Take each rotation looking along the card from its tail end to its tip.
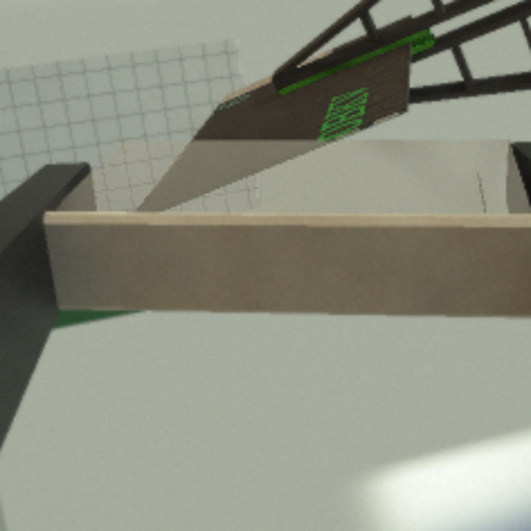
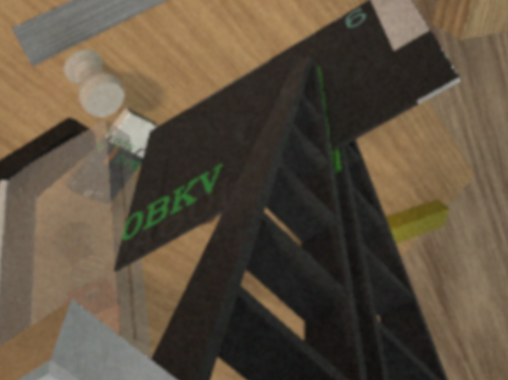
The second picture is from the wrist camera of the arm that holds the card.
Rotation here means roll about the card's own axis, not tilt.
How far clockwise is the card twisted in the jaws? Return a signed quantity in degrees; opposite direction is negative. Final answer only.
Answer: 0
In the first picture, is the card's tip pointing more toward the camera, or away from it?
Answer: Toward
